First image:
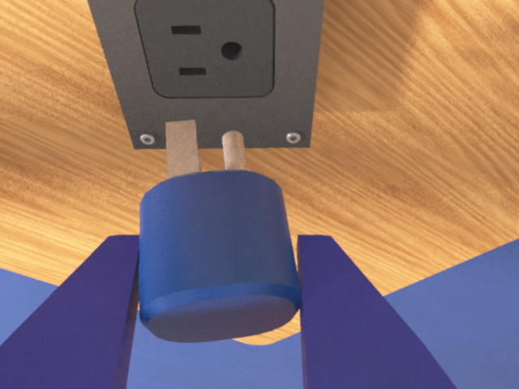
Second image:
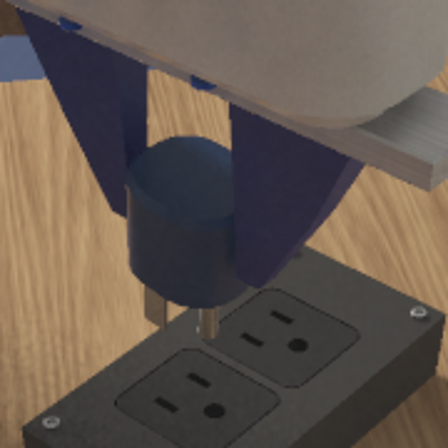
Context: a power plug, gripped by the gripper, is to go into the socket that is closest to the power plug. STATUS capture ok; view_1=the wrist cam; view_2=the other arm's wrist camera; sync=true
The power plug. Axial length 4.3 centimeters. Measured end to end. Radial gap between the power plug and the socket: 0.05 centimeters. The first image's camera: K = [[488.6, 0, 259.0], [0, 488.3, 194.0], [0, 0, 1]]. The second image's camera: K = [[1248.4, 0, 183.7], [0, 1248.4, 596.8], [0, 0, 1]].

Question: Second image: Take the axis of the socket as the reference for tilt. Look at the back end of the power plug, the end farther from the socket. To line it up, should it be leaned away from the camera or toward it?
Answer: Away
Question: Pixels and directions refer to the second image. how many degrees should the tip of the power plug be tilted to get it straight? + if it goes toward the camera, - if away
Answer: +8°
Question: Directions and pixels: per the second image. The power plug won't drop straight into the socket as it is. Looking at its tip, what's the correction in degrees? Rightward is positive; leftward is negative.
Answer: +2°
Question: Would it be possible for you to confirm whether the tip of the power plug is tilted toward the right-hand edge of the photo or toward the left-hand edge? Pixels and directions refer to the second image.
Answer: It is tilted toward the left-hand edge.
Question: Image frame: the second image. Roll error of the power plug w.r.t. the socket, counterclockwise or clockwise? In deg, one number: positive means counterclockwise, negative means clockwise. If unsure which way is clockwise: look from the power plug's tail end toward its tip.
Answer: -1
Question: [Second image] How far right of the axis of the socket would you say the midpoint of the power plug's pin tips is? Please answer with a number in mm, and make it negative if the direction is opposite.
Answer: -1.5
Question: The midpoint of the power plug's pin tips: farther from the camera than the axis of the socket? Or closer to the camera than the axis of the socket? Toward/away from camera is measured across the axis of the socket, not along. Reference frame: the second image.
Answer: Closer
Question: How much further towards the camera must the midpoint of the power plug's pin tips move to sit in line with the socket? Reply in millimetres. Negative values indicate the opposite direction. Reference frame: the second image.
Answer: -3.0
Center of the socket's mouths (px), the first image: (209, 51)
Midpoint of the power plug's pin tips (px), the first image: (206, 138)
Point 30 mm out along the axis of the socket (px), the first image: (200, 134)
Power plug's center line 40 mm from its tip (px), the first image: (222, 305)
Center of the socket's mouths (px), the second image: (197, 400)
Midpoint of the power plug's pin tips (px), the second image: (190, 320)
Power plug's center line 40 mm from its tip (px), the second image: (195, 187)
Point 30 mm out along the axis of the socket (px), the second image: (196, 306)
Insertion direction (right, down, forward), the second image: [0.02, 0.63, 0.77]
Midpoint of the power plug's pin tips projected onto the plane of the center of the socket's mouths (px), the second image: (191, 408)
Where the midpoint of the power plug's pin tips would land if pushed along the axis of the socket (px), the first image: (213, 61)
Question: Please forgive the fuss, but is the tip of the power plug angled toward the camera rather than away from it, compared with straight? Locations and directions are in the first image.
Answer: Yes
